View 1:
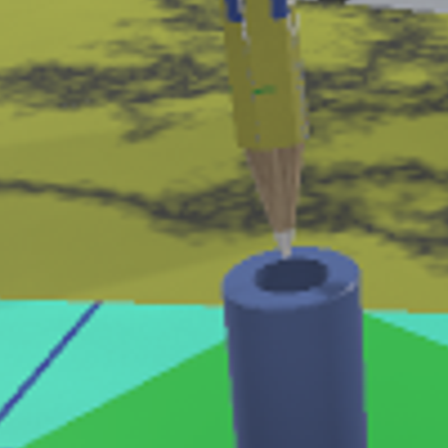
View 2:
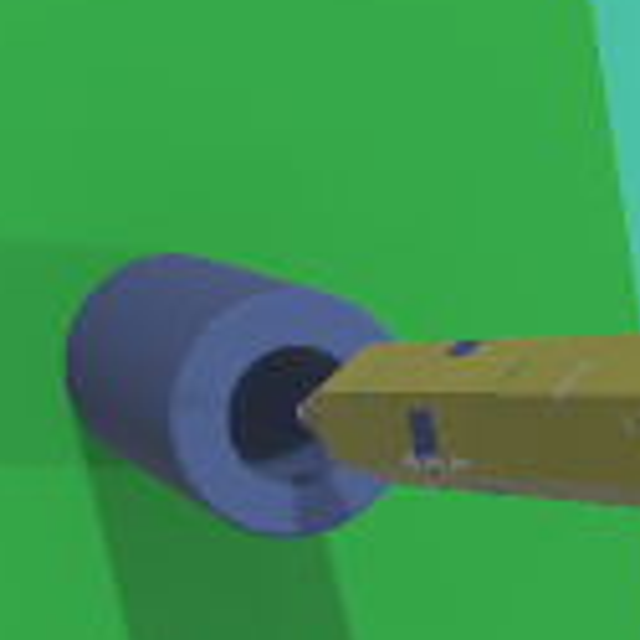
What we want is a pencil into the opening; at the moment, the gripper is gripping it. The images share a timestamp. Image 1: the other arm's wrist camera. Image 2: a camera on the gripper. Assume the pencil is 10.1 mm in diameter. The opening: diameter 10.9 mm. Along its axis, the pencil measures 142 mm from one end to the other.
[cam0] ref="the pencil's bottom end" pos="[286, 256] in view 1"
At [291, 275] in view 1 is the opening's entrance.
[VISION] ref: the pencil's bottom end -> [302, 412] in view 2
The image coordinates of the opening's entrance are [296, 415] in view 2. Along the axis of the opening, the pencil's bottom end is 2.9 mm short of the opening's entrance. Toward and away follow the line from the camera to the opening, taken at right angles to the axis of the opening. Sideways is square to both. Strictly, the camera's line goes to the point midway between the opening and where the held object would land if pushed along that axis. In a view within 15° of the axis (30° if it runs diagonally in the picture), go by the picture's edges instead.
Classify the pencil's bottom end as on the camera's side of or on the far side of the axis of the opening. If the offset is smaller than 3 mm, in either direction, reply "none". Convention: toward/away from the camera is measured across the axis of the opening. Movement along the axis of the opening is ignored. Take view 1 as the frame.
none
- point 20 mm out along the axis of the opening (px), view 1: [283, 146]
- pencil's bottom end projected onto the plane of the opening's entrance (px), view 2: [291, 407]
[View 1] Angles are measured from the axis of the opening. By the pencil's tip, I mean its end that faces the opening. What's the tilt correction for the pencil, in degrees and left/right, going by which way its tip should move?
2° left
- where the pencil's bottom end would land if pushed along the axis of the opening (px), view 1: [287, 274]
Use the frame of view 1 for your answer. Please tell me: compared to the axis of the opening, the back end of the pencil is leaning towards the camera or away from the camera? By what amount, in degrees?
6 degrees away
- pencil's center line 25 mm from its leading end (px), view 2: [418, 415]
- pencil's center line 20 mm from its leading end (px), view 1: [271, 122]
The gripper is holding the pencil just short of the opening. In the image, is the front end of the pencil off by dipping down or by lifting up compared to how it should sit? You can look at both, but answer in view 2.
down
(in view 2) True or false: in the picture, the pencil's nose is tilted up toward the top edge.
False
